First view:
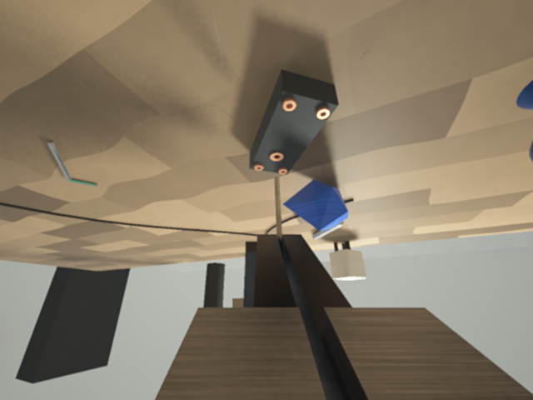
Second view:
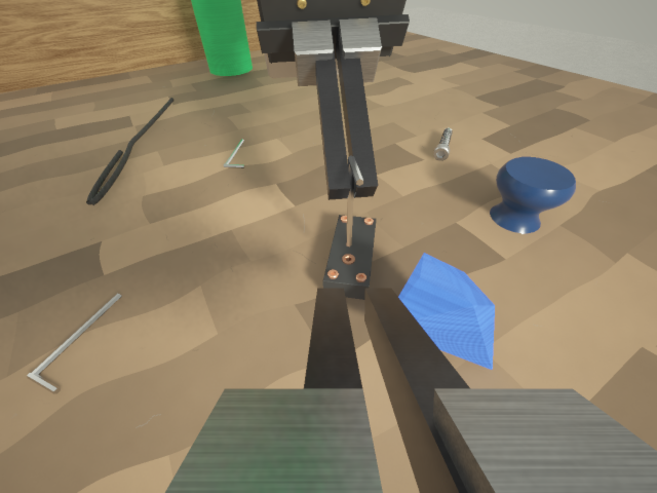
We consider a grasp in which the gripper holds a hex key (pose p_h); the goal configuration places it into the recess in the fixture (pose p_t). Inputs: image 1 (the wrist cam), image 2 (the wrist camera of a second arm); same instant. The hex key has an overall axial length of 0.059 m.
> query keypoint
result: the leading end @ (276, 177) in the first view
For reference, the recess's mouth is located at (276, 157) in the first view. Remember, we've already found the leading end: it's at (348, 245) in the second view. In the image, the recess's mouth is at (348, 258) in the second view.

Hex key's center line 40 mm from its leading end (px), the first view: (279, 240)
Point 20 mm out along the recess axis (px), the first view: (277, 184)
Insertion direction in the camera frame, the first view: [0.00, -0.91, 0.41]
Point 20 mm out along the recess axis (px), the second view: (349, 236)
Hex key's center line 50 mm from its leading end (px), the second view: (351, 173)
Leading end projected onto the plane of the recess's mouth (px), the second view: (348, 260)
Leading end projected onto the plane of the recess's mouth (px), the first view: (276, 158)
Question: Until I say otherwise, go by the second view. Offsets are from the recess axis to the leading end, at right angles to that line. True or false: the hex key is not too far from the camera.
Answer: True
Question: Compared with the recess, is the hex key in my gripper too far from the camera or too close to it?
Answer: It's too close to the camera.
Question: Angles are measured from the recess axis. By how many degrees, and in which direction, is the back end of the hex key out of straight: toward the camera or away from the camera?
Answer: 2°, away from the camera
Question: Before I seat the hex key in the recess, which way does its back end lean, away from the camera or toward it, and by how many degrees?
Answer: Away from the camera, by 2 degrees.
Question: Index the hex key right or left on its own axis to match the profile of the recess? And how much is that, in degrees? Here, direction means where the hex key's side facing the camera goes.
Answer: Can't tell exactly from this view: probably between 63° left and 3° left. I'd look again from closer, or from another side.
